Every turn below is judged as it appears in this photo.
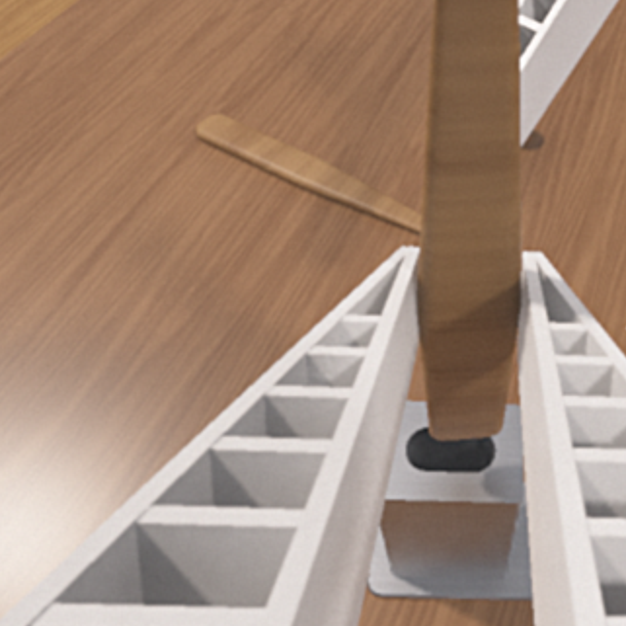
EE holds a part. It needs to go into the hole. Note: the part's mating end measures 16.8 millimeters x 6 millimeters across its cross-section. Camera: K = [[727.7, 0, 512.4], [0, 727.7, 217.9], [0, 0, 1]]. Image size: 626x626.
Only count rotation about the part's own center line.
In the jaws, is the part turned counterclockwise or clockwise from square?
counterclockwise

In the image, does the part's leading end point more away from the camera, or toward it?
away
